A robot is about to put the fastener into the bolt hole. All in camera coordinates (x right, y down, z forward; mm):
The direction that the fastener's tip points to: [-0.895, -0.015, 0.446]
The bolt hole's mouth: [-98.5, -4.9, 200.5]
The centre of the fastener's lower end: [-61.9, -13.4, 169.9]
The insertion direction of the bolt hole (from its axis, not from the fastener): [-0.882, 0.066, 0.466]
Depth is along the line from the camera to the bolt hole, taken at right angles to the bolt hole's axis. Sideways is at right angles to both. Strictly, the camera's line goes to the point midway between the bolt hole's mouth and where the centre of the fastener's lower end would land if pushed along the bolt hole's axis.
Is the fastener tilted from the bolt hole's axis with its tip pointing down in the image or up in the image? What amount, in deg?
5 degrees up

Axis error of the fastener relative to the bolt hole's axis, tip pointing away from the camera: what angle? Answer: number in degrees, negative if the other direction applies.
-1

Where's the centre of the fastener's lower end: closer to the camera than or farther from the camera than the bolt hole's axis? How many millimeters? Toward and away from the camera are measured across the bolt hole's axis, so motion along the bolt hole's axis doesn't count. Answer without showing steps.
9.1 mm closer

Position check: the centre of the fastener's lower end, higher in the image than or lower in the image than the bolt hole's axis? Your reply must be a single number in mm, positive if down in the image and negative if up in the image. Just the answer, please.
-6.9
